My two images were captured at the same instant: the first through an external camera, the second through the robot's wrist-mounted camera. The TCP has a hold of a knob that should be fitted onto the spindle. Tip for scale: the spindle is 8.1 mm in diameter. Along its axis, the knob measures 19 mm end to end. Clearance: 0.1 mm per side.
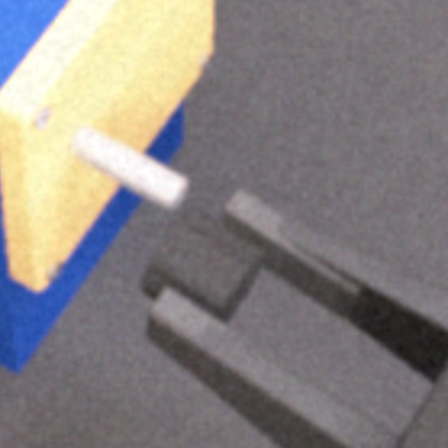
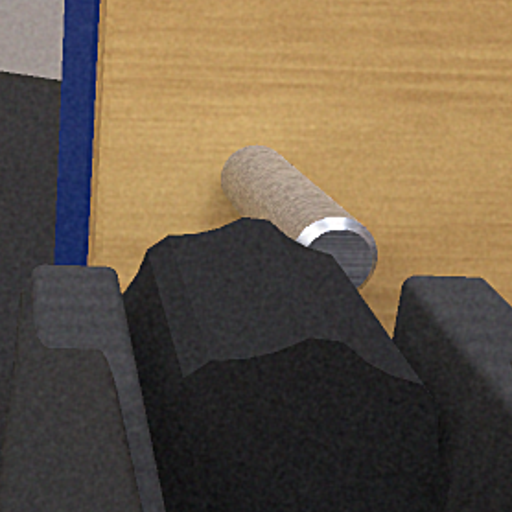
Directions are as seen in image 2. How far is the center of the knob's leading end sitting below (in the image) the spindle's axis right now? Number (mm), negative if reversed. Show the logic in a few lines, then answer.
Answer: Leading end at (229, 331), spindle at (337, 262)
Gap along the axis ≈ 2.6 mm
Pushed straight on, it lands at (222, 318)
Its miss has a component of 54.7 px toward the bottom of the picture
Scale that way ≈ 10.33 px/mm
Offset = 54.7 / 10.33 = 5.3 mm
=> 5.3
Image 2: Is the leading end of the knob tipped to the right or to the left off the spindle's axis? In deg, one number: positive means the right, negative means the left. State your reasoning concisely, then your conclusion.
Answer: Leading end at (229, 331)
10 mm back along its center line: (256, 400)
If it were straight, that would be at (261, 389)
The difference has a component of 4.1 px to the left
At about 12.73 px/mm, that's 4.1 / 12.73 = 0.3 mm
Its rear end leans asin(0.3 / 10) = 2° that way, so its leading end points to the right
=> 2
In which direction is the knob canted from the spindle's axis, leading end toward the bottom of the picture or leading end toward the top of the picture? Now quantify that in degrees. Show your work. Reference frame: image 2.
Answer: Leading end at (229, 331)
10 mm back along its center line: (256, 400)
If it were straight, that would be at (261, 389)
The difference has a component of 11.4 px toward the bottom of the picture
At about 11.74 px/mm, that's 11.4 / 11.74 = 1.0 mm
Its rear end leans asin(1.0 / 10) = 6° that way, so its leading end points toward the top of the picture
=> 6° up
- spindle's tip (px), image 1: (180, 196)
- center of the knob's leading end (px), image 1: (166, 248)
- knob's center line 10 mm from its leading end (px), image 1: (204, 273)
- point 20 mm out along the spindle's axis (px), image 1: (257, 239)
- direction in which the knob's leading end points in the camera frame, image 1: [-0.83, -0.49, 0.27]
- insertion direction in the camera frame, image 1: [-0.85, -0.41, 0.33]
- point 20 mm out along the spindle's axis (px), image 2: (443, 370)
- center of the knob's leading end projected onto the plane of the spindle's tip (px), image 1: (156, 242)
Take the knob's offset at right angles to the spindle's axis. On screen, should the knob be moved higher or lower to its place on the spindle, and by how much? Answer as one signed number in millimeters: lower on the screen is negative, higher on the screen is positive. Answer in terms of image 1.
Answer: +11.5 mm
